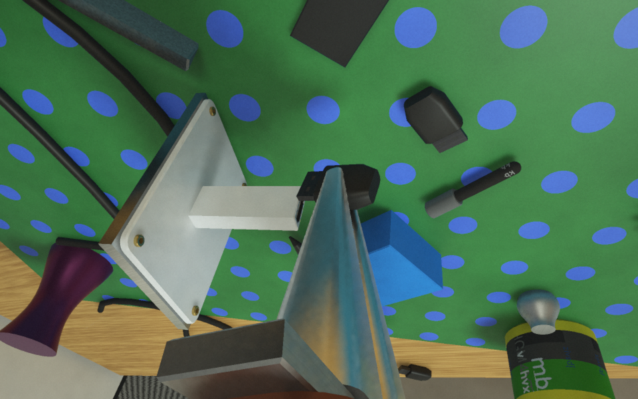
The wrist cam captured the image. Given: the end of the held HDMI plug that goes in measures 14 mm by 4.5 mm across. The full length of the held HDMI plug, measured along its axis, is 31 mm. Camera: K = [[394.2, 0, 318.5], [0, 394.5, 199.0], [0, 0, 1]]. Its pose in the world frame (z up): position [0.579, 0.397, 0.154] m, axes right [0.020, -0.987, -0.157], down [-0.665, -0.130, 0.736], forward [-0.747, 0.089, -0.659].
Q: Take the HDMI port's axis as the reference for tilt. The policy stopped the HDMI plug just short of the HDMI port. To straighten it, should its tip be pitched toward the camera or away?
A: Its tip should be pitched toward the camera.
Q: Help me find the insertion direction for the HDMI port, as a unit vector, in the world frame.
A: [-0.18, 0.98, 0.00]
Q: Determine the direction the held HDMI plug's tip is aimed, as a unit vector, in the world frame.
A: [-0.37, 0.91, -0.18]
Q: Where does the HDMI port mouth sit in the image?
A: x=300, y=208
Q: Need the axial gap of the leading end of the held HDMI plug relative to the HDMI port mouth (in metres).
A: 0.0029 m
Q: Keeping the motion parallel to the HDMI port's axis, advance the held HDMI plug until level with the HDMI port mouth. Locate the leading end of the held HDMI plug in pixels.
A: x=296, y=187
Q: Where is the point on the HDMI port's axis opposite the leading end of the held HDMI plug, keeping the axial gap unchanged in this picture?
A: x=306, y=208
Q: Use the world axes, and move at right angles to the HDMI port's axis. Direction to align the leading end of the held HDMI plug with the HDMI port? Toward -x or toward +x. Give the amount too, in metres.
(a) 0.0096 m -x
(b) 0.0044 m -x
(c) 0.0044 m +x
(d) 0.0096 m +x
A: a
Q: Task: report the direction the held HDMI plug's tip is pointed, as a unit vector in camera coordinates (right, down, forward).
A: [-0.88, 0.00, 0.48]
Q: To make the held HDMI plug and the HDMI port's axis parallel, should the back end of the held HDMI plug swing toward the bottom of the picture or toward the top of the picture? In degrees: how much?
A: down, 0.5 degrees
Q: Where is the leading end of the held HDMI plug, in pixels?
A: x=303, y=187
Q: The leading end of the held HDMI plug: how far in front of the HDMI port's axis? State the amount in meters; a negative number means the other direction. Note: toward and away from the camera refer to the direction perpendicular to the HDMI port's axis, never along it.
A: 0.0053
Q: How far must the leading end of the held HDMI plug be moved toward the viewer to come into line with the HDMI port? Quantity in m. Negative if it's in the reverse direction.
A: -0.0053
